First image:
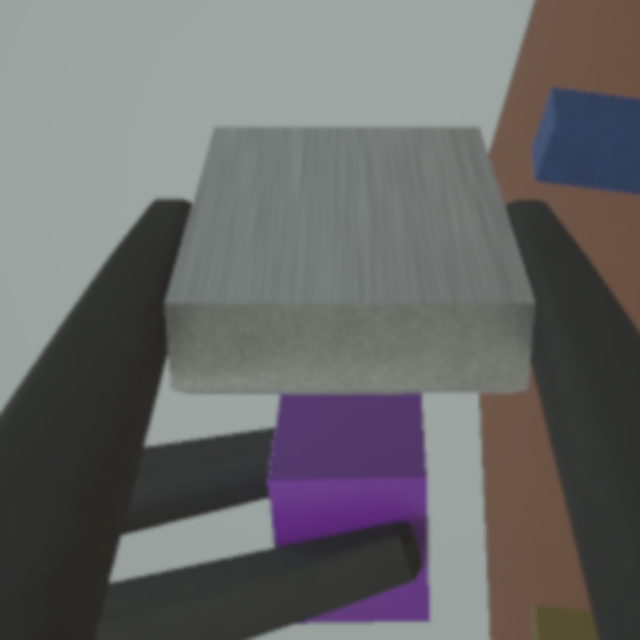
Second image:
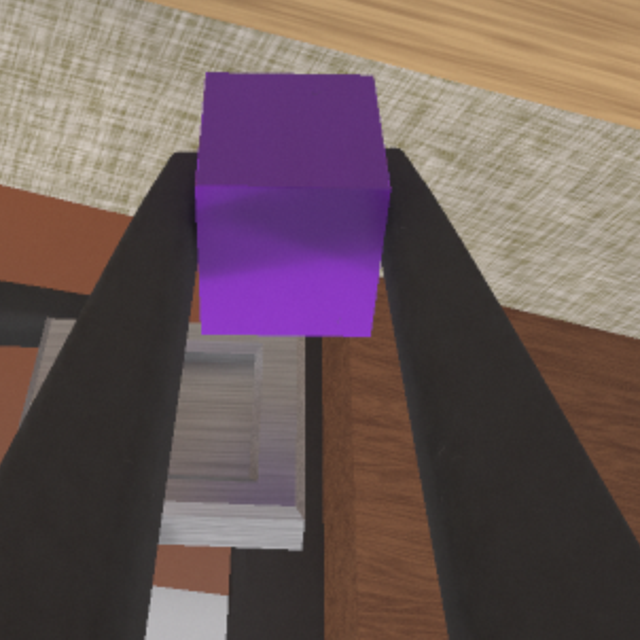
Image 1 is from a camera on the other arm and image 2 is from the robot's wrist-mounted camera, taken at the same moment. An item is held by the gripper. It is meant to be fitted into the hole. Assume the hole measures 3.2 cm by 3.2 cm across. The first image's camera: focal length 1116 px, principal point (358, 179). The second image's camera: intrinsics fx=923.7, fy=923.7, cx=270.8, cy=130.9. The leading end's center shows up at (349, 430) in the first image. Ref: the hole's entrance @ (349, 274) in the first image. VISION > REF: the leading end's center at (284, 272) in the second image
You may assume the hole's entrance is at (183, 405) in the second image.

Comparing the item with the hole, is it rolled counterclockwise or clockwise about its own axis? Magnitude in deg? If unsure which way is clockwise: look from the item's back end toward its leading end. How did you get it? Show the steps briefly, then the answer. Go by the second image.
Across its leading end, its midline runs from (205, 271) to (363, 273)
Matched to the hole, that would run from (206, 270) to (363, 275)
So it's rolled about 2° counterclockwise
=> Counterclockwise, 2°
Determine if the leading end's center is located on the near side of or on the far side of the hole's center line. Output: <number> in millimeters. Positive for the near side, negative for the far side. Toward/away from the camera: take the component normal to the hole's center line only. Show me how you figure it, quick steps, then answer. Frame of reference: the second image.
The second image: leading end at (284, 272), hole at (183, 405)
The first image: leading end at (349, 430), hole at (349, 274)
Let g be the gap along the axis, d the offset away from the second image's camera, and s the offset to the right in the second image
s ≈ 21.8 mm
In the second image it looks 22.8 mm out along the axis: 0.53 g + 0.85 d - 0.08 s = 22.8
In the first image it looks 32.1 mm out along the axis: 0.88 g + 0.03 d - 0.48 s = 32.1
Solving: g = 48.4 mm, d = -1.3 mm
=> 1.3
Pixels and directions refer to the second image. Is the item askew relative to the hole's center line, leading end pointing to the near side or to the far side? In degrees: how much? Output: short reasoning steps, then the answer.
If it were straight, the item would be seen about 39° from end-on
It's seen about 42° from end-on
Its back end leans 42 - 39 = 3° to the far side, so its leading end points to the near side
=> Near side, 3°
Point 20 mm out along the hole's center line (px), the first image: (348, 373)
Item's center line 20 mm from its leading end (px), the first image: (353, 507)
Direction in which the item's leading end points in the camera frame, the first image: [-0.04, -0.92, -0.40]
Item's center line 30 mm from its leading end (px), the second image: (290, 157)
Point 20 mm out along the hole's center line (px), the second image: (179, 354)
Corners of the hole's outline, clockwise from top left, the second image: (124, 344), (255, 349), (249, 473), (102, 467)
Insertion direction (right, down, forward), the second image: [-0.02, 0.74, 0.67]
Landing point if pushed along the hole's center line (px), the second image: (277, 407)
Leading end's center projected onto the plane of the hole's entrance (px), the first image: (350, 218)
